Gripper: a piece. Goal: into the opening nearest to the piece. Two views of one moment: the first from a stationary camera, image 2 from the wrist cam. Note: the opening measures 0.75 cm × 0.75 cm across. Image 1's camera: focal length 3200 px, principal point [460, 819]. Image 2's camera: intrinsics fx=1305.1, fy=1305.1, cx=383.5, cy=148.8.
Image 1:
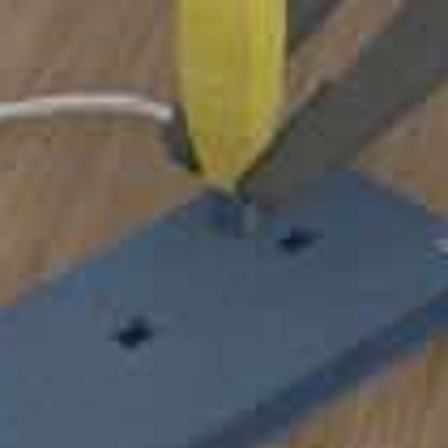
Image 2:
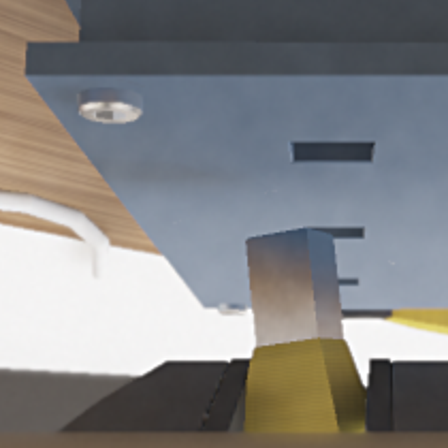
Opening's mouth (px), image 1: [293, 236]
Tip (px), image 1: [235, 224]
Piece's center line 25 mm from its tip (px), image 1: [233, 118]
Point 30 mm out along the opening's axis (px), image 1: [284, 100]
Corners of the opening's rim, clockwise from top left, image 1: [265, 236], [294, 219], [321, 235], [292, 252]
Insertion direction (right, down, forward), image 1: [0.02, 0.69, 0.72]
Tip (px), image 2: [289, 235]
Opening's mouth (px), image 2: [332, 152]
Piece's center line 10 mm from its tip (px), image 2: [300, 336]
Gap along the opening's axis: 6 mm
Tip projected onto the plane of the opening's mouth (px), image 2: [290, 178]
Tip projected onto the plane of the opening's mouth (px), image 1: [237, 250]
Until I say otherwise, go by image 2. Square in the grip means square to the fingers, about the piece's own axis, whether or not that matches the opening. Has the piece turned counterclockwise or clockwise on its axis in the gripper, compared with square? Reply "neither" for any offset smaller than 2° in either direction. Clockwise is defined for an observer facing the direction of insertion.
Counterclockwise
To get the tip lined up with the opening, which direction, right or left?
Right
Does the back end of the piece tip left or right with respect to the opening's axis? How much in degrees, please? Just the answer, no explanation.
6° right
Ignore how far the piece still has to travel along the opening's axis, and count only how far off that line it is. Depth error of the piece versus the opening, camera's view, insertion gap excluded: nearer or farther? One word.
farther
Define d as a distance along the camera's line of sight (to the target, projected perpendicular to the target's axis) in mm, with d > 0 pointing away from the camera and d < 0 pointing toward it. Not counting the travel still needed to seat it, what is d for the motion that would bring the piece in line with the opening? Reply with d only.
-10
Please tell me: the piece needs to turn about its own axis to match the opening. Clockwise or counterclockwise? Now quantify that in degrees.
23° clockwise
